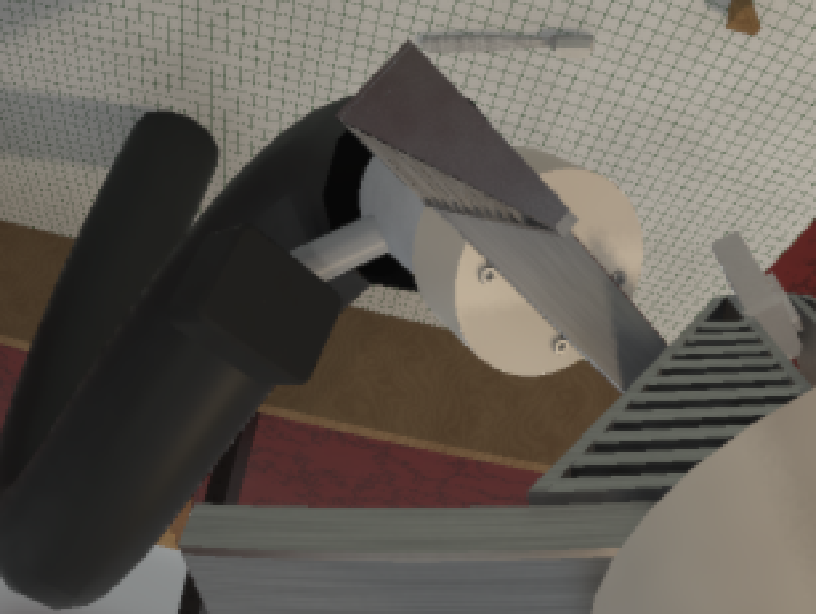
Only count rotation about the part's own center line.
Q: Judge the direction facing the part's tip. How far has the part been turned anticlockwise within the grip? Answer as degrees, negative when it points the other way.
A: -28.7
